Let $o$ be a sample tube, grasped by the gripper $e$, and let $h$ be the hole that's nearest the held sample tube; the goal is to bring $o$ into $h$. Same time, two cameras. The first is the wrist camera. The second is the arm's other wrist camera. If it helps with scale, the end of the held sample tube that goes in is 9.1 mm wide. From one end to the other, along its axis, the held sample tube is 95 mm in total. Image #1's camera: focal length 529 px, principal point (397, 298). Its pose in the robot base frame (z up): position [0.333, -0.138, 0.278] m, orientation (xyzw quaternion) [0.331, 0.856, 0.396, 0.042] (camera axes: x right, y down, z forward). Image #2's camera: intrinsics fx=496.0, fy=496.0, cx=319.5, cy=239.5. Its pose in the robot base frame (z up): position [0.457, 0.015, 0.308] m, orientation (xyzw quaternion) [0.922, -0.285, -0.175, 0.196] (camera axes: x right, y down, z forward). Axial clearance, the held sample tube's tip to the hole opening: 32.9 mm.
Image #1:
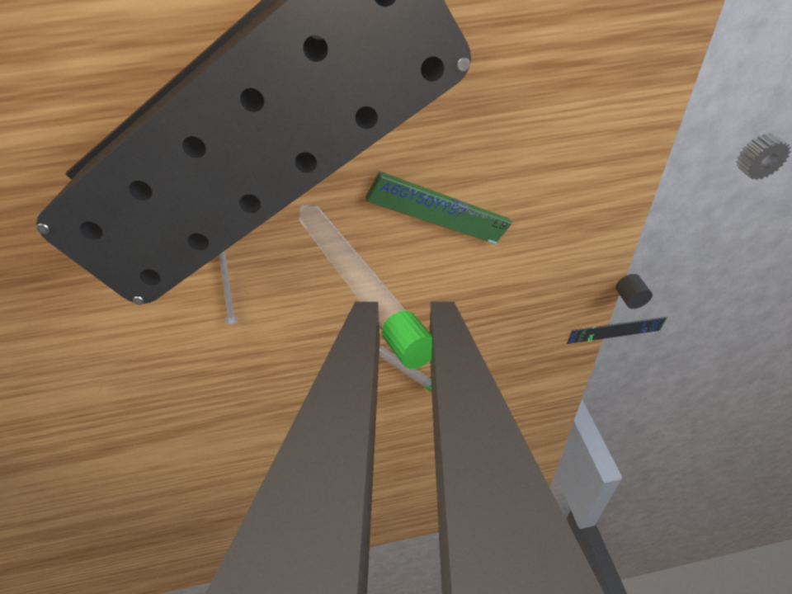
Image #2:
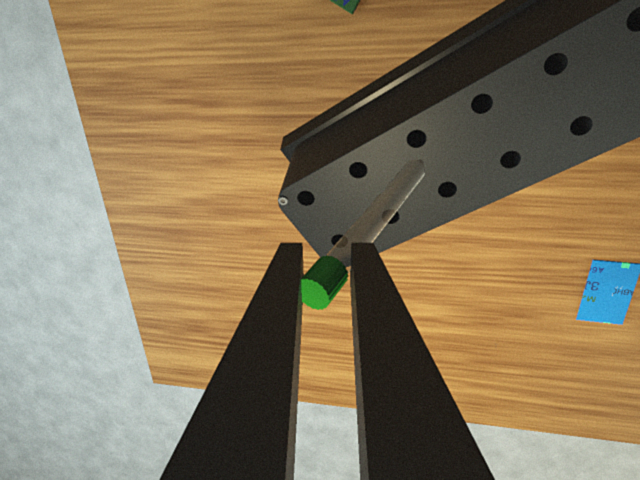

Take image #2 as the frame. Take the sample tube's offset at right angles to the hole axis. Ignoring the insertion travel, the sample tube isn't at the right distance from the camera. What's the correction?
Move it farther from the camera.
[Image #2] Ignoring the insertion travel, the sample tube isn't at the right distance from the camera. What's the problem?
It's too close to the camera.
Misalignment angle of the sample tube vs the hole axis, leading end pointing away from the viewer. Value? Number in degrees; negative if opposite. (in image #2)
5
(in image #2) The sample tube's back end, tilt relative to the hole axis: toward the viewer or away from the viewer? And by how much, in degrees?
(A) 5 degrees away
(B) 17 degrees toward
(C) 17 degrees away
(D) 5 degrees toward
D
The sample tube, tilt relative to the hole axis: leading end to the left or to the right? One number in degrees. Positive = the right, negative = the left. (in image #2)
22
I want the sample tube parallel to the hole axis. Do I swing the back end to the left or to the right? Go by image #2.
right
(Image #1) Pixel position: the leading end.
(303, 206)
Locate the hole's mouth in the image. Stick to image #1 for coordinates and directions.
(305, 162)
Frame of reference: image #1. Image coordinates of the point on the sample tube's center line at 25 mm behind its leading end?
(326, 235)
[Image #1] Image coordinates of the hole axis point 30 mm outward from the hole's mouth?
(302, 192)
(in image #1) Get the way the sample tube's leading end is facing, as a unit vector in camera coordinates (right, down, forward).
[-0.46, -0.54, 0.70]
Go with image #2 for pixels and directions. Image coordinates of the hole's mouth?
(416, 138)
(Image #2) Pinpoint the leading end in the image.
(421, 162)
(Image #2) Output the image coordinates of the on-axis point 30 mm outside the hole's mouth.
(419, 168)
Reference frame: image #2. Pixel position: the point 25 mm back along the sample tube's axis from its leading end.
(399, 188)
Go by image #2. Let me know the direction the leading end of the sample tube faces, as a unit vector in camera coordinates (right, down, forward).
[0.48, -0.52, 0.71]
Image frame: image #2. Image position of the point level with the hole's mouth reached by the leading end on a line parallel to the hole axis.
(417, 129)
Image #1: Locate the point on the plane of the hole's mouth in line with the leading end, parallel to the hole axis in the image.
(306, 172)
